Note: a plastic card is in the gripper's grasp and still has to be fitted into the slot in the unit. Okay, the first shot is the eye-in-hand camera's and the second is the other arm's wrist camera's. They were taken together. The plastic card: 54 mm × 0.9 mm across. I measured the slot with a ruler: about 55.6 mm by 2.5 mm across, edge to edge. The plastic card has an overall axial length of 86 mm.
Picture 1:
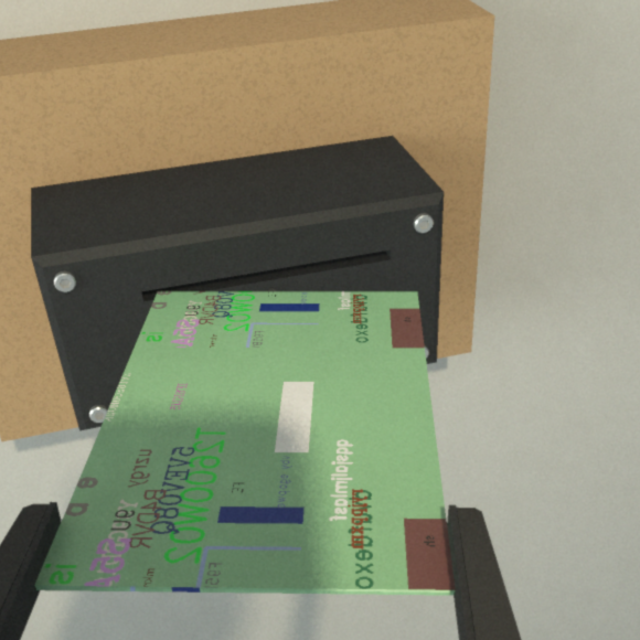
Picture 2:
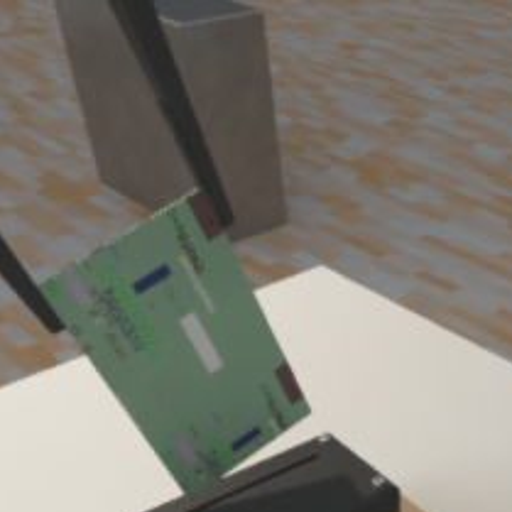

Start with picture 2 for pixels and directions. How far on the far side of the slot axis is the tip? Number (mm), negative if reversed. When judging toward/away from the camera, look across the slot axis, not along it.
+1.8
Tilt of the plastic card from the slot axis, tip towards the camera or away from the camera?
Away
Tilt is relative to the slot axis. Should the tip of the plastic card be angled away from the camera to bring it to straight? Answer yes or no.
no
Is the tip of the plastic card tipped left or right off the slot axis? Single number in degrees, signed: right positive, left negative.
+17
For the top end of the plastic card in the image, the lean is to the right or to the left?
left
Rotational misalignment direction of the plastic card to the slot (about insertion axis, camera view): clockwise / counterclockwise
clockwise
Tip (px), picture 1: (286, 293)
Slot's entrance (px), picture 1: (269, 275)
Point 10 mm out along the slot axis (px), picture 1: (279, 297)
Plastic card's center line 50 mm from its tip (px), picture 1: (266, 430)
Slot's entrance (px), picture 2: (254, 483)
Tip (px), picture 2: (251, 455)
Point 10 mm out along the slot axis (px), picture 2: (250, 461)
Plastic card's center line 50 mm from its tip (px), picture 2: (183, 340)
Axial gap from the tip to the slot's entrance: 11.1 mm
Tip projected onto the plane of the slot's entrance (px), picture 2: (256, 480)
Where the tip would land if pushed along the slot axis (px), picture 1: (275, 268)
